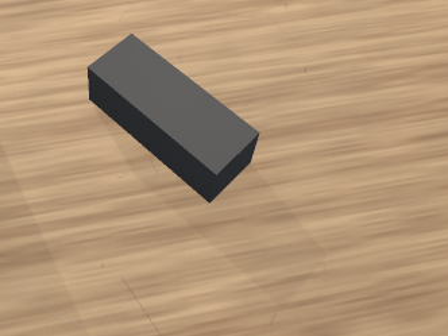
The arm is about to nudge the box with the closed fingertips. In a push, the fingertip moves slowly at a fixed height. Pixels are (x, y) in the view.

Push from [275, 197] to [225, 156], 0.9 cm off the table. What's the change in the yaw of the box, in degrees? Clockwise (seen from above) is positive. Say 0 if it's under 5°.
0
